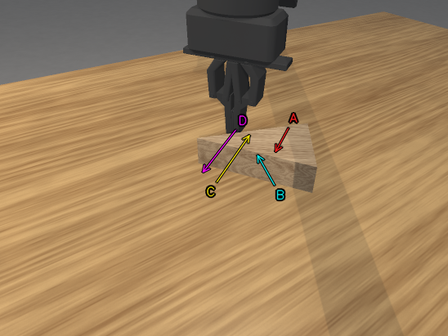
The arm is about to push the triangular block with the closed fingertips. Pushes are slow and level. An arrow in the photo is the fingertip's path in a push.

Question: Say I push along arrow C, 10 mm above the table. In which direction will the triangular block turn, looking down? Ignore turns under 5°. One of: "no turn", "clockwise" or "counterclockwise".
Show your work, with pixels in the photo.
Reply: The push goes from [216, 182] to [249, 135].
In the photo, it goes mostly up.
The center of mass is at [272, 154].
The push's line passes left of the center of mass.
Pushing up, left of the center of mass, turns it clockwise.
Answer: clockwise
